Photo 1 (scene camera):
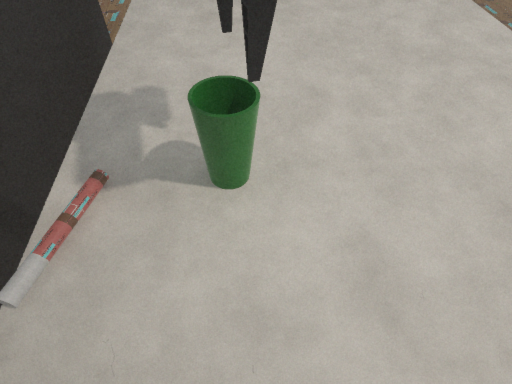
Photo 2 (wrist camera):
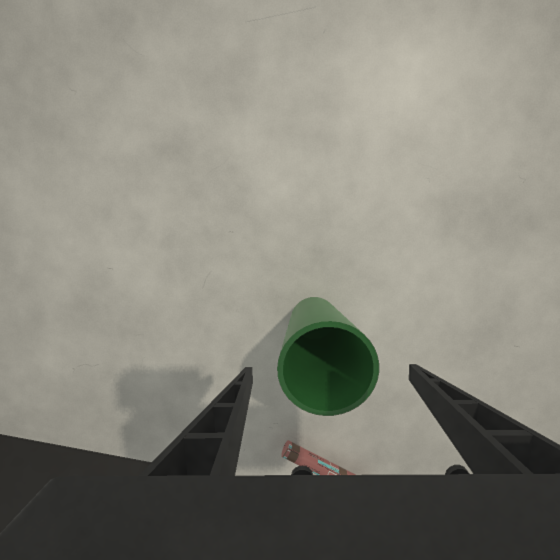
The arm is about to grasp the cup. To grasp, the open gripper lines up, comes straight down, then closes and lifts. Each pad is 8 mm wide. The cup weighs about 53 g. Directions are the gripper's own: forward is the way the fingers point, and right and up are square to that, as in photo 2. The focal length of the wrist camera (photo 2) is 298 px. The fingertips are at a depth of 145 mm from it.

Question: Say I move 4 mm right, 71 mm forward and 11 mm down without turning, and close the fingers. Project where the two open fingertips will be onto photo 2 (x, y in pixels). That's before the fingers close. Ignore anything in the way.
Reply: (270, 341) and (374, 339)

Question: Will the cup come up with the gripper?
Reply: Yes

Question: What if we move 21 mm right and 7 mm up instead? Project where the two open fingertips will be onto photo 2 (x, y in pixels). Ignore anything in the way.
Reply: (294, 360) and (453, 357)

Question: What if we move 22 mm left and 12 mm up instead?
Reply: (205, 353) and (363, 350)

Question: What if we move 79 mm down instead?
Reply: (259, 509) and (402, 509)

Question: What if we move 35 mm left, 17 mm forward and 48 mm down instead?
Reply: (199, 438) and (331, 437)

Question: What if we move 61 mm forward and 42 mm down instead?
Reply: (265, 386) and (371, 385)

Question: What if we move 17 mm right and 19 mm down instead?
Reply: (288, 409) and (442, 407)

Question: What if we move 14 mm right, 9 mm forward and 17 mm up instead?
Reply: (280, 334) and (431, 331)

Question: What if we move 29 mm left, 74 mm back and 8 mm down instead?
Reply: (110, 546) and (408, 547)
